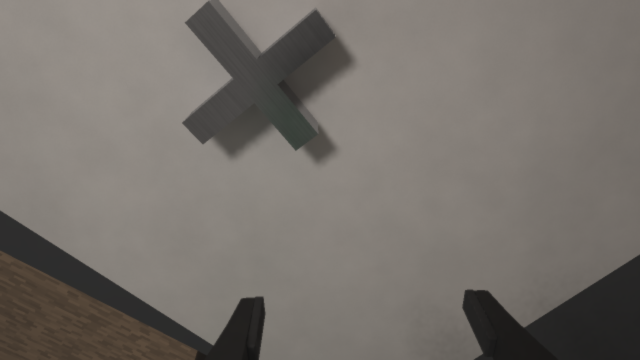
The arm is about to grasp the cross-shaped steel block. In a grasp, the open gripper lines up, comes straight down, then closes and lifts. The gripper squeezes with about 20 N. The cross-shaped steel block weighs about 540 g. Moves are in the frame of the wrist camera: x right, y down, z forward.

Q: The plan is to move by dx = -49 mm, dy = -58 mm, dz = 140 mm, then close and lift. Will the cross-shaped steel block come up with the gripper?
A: No

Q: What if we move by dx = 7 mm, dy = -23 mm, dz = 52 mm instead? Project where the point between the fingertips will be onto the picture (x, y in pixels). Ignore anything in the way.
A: (366, 210)

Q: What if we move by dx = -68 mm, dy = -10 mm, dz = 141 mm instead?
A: (233, 220)

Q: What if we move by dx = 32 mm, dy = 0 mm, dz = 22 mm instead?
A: (448, 282)

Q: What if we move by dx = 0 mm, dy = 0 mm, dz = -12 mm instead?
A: (368, 314)
